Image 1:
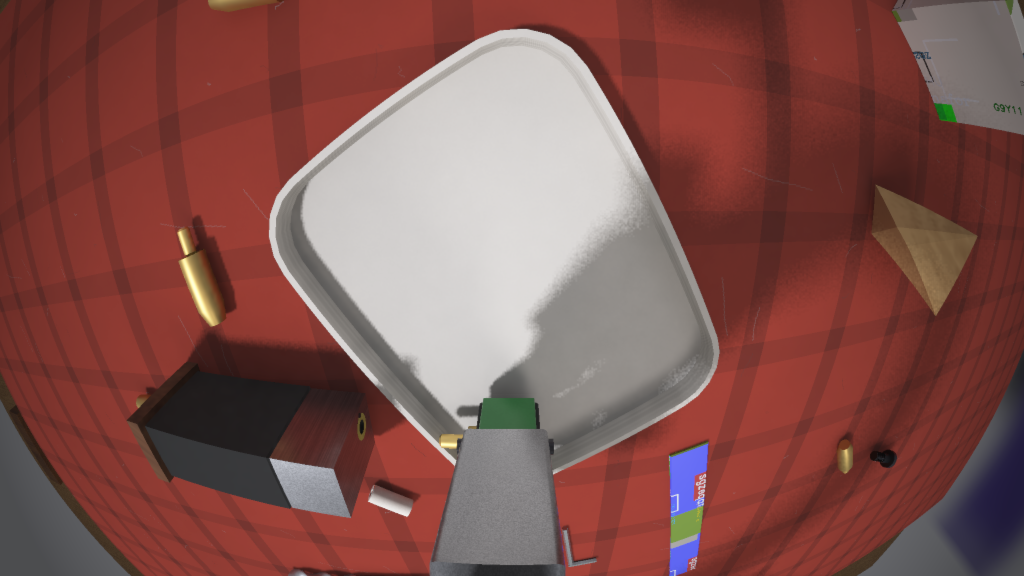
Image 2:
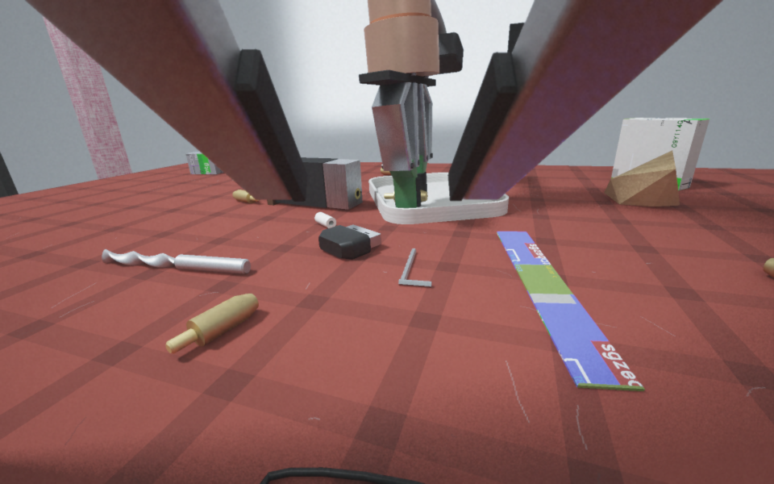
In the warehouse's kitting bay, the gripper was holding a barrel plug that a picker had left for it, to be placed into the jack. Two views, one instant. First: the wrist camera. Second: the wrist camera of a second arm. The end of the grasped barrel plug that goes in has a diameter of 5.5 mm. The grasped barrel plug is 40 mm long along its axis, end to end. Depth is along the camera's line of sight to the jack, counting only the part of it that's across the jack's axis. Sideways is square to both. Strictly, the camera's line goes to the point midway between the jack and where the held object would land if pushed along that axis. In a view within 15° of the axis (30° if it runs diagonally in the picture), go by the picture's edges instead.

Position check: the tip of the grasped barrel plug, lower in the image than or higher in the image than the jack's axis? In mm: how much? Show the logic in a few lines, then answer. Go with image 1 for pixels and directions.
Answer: Tip at x=440, y=440, jack at x=361, y=426
Gap along the axis ≈ 30.6 mm
Pushed straight in, it lands at x=362, y=435
Its miss has a component of 8.2 px down in the image
Scale that way ≈ 2.53 px/mm
Offset = 8.2 / 2.53 = 3.2 mm
So: 3.2 mm lower
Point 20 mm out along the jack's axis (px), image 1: x=411, y=430
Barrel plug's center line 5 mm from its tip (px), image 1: x=453, y=441
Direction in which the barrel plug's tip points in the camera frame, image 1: [-1.00, 0.01, 0.02]
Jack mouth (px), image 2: x=357, y=193
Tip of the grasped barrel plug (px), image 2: x=384, y=196
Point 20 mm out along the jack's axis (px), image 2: x=376, y=195
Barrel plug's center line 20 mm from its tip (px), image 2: x=405, y=196
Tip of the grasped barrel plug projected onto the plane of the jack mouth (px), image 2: x=355, y=193

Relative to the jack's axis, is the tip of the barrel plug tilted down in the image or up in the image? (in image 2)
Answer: Down
